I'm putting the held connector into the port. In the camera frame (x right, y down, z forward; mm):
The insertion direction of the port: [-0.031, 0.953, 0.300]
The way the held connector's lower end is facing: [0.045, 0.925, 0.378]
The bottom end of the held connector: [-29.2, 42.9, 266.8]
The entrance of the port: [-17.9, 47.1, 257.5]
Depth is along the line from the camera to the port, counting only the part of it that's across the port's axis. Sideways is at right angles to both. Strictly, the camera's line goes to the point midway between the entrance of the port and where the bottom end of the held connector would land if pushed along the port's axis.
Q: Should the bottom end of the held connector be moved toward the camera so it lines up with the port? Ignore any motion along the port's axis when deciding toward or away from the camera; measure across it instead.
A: yes
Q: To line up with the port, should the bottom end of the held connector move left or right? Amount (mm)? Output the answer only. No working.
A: 10.4 mm right
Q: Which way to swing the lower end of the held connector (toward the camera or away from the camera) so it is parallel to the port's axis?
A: toward
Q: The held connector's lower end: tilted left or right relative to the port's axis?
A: right
